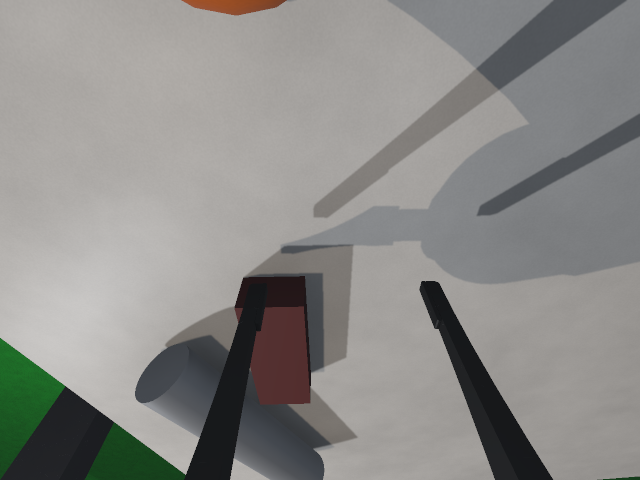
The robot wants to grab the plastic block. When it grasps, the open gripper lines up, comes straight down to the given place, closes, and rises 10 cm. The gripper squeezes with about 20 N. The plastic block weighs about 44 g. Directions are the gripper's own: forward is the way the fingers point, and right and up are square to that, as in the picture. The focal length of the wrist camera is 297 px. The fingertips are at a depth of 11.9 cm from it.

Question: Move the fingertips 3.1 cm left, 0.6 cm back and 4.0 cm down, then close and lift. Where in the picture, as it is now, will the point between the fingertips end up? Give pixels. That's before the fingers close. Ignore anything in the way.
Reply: (274, 359)

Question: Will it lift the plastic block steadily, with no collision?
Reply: No.
